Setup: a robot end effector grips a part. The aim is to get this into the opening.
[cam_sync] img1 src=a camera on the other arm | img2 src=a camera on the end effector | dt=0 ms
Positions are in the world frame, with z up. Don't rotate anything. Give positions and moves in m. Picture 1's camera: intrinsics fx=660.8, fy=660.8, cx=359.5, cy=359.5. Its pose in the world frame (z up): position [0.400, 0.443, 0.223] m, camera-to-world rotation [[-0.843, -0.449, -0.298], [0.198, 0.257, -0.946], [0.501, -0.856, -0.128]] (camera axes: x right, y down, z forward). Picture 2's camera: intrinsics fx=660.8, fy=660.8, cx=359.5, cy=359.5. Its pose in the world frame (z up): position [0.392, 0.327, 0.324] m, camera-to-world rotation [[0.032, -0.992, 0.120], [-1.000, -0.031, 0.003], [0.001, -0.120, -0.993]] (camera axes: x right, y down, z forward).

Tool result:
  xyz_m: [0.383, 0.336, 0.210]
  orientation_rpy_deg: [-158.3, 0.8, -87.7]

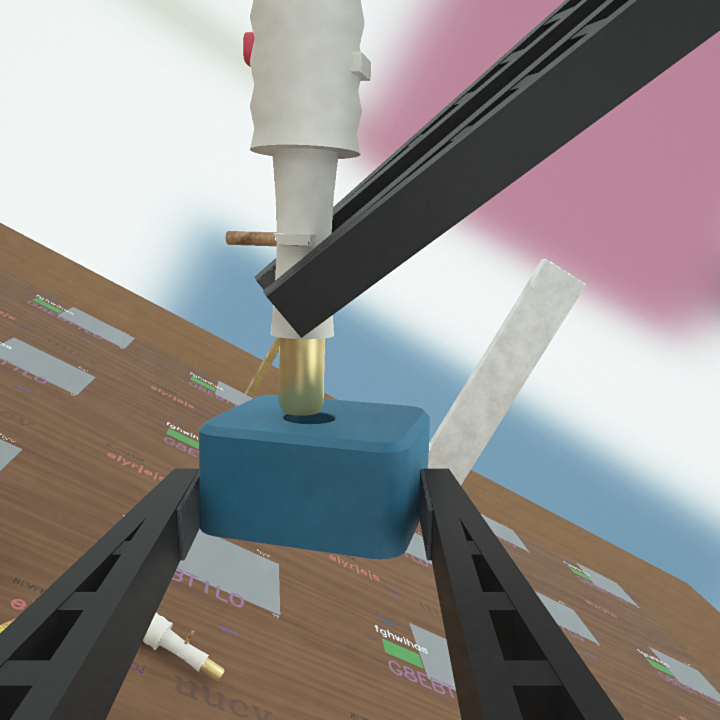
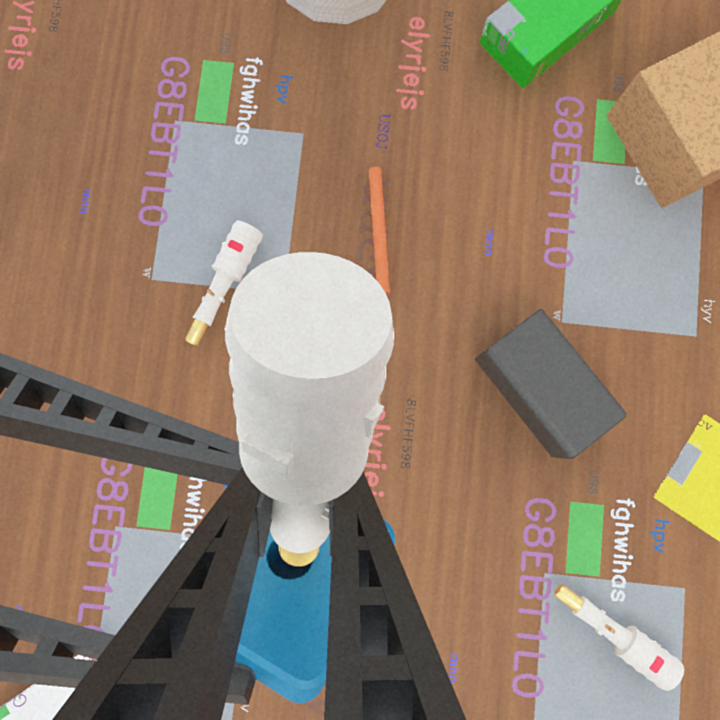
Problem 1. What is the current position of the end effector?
[0.383, 0.336, 0.210]

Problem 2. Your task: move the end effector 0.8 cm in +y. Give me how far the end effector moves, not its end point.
[0.000, 0.008, 0.000]

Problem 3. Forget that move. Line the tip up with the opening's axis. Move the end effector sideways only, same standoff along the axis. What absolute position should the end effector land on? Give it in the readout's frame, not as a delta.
[0.382, 0.338, 0.211]
